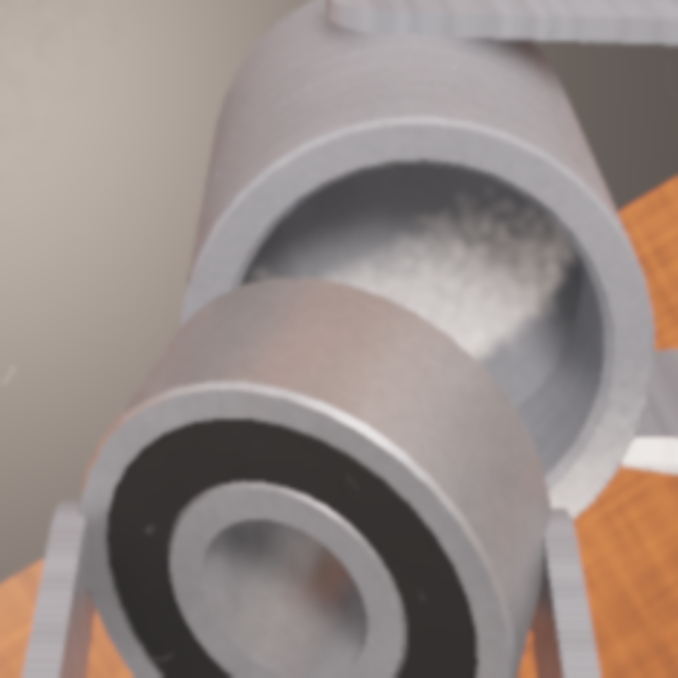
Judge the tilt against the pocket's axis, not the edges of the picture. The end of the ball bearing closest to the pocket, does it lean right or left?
It leans right.
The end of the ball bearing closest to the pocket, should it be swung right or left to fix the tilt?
It should be swung left.
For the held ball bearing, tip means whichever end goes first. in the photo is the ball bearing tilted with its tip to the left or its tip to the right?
right
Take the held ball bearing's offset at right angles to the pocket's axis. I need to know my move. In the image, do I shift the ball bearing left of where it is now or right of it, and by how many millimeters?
Right of it, 6 mm
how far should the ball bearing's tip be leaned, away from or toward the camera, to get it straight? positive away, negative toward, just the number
+6°
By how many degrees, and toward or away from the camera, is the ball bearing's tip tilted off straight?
6 degrees, toward the camera.
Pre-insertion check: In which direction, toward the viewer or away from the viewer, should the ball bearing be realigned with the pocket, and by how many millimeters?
Toward the viewer, 1 mm
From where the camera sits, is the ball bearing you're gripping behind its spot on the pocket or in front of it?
Behind
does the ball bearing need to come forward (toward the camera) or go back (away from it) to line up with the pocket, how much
forward, 1 mm
